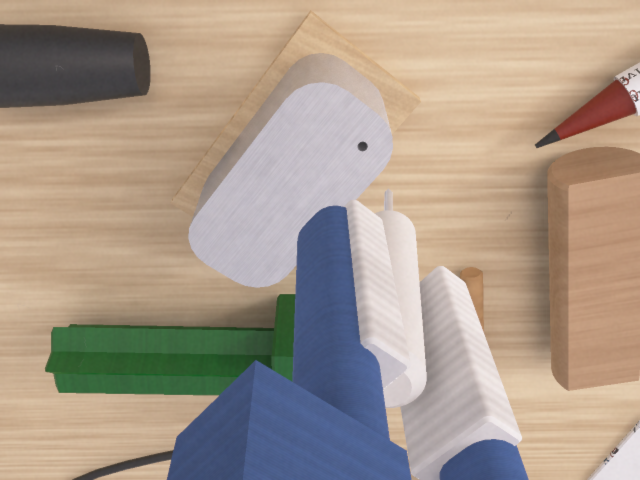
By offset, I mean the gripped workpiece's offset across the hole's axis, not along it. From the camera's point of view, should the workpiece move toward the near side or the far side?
Toward the near side.
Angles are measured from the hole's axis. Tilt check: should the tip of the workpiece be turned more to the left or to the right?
left
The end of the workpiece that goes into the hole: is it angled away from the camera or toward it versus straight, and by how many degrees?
Away from the camera, 6°
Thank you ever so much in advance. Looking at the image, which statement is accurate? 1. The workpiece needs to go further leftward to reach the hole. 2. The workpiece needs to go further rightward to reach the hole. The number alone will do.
1
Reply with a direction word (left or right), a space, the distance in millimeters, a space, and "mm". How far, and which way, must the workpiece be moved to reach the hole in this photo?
left 4.3 mm
